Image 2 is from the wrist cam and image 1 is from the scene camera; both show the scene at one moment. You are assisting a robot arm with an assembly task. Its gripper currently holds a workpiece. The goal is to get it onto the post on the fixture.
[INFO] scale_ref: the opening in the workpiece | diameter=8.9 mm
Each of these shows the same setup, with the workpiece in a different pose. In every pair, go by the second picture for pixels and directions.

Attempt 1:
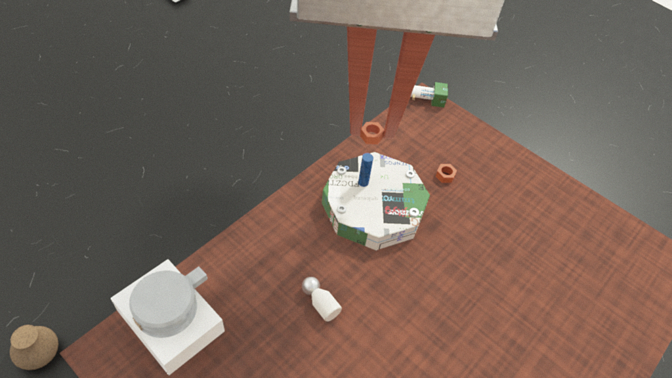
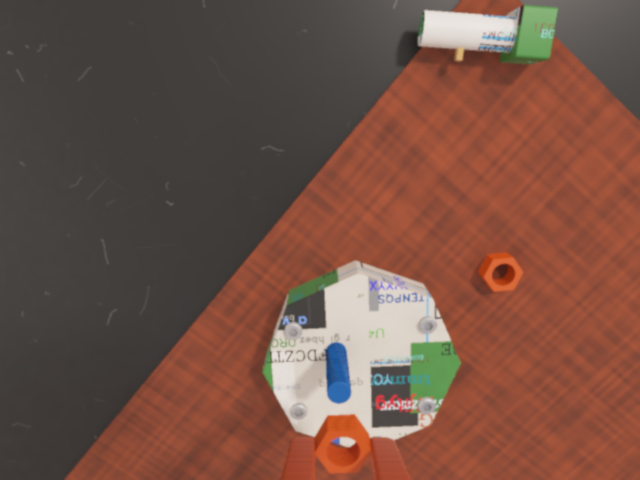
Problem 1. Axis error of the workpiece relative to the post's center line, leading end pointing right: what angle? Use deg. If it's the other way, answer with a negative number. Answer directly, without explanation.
0

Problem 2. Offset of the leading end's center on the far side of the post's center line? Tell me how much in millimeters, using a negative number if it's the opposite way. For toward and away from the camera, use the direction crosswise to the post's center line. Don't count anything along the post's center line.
0
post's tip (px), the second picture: [339, 393]
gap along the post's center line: 19 mm

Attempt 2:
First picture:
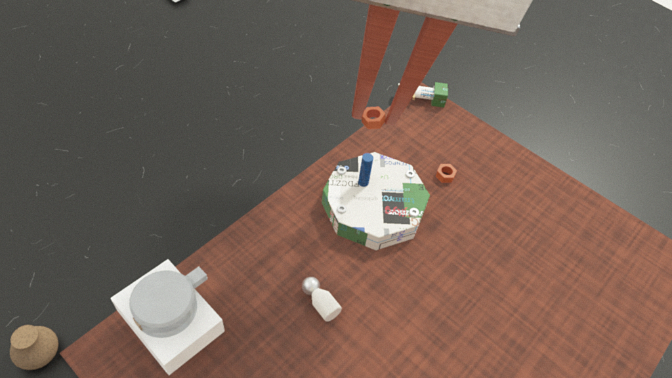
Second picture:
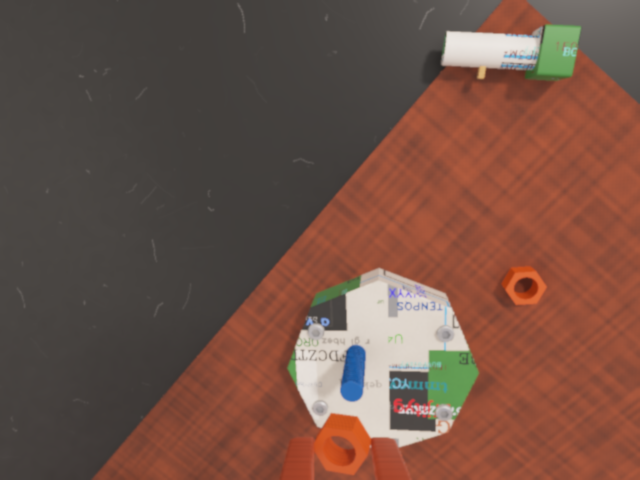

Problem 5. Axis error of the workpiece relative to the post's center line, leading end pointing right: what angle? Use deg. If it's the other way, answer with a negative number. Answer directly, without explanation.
9

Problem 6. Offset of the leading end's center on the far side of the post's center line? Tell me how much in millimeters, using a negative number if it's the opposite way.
-5
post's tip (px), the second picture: [351, 392]
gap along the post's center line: 28 mm

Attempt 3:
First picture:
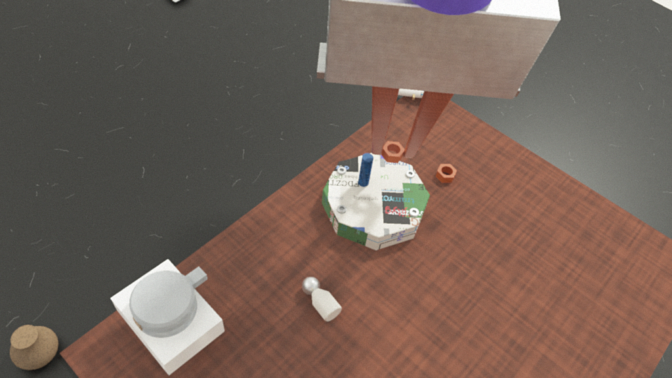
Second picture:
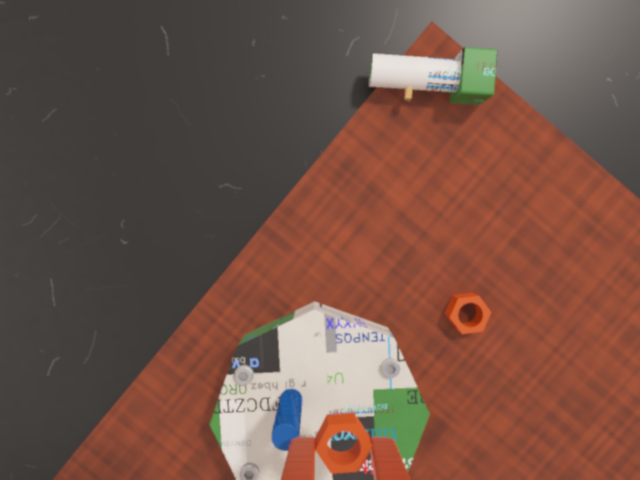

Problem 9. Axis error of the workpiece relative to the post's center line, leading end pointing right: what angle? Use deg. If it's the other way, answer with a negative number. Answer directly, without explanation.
-3

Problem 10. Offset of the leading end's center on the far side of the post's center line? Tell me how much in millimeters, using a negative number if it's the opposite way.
-2
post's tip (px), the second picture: [285, 437]
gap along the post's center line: 2 mm

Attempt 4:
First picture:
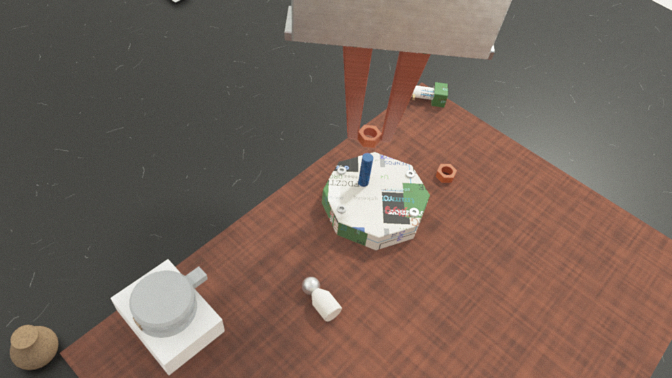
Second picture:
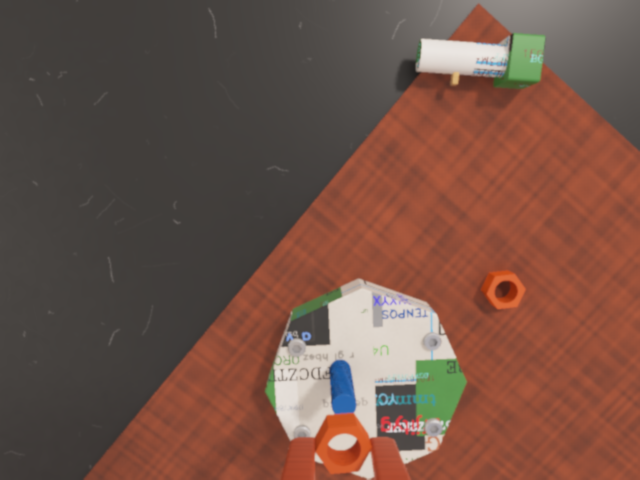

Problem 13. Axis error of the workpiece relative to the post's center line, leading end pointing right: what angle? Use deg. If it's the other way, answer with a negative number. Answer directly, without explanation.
-3

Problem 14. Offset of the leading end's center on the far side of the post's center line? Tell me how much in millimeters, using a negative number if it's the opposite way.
0
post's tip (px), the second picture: [344, 406]
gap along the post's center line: 16 mm
